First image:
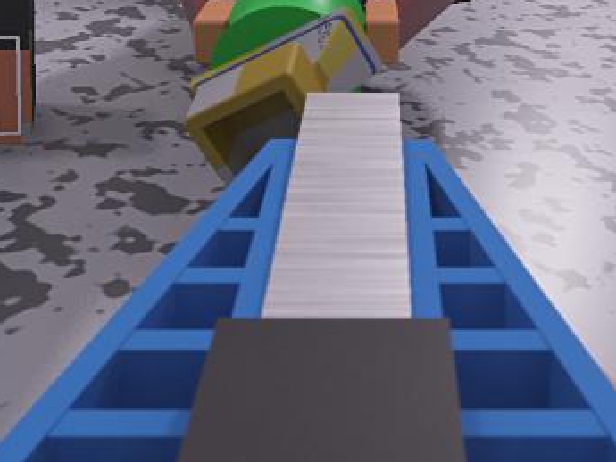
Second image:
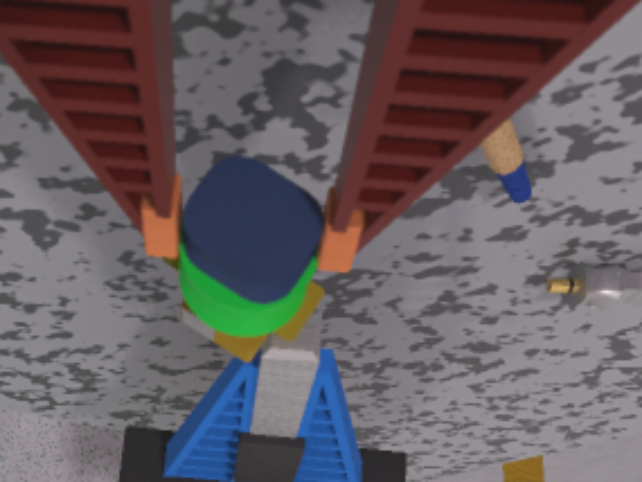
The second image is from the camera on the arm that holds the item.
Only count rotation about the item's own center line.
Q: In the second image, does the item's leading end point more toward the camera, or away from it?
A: Away
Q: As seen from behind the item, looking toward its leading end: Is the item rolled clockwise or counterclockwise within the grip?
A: Clockwise
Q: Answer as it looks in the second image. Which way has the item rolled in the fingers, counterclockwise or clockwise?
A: Clockwise
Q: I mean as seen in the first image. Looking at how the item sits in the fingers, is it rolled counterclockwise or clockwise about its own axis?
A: Counterclockwise
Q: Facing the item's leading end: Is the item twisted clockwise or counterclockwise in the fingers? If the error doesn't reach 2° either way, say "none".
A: Counterclockwise
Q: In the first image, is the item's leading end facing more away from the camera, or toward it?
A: Toward
